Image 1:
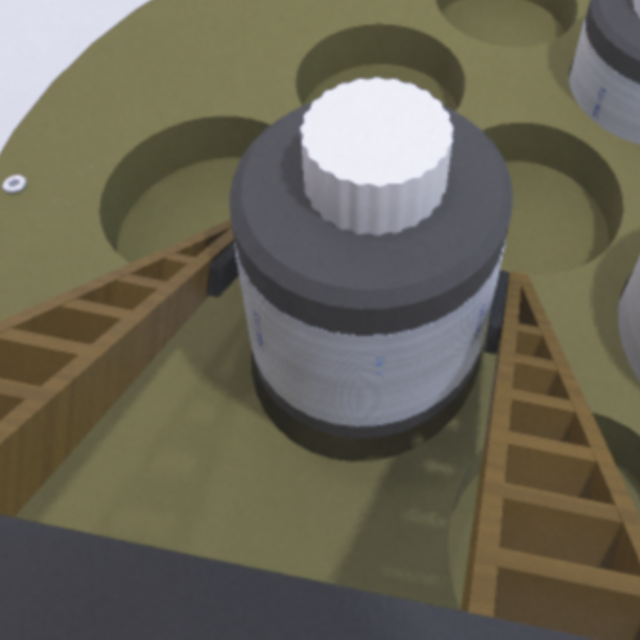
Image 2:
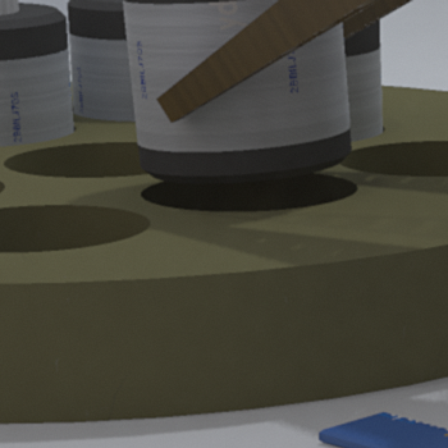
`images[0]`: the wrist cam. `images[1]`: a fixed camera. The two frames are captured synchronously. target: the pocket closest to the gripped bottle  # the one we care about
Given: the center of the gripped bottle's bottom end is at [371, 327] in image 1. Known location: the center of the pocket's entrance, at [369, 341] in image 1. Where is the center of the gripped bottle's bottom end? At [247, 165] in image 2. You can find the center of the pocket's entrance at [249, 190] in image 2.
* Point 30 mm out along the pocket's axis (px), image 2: [244, 55]
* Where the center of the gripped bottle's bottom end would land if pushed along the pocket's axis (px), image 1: [371, 339]
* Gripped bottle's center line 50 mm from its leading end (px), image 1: [376, 169]
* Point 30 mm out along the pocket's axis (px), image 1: [369, 267]
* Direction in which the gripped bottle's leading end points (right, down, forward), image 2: [0.06, 0.96, 0.29]
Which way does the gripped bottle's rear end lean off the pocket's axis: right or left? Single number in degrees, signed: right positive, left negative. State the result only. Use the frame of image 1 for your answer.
+1
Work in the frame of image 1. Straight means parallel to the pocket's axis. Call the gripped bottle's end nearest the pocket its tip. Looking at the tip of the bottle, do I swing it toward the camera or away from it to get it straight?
Away
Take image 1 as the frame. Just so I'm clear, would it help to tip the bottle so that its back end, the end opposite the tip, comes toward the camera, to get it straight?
Yes
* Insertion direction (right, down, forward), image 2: [0.01, 0.95, 0.30]
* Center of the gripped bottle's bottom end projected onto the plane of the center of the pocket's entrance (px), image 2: [248, 190]
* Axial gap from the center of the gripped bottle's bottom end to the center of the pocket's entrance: 0.5 cm
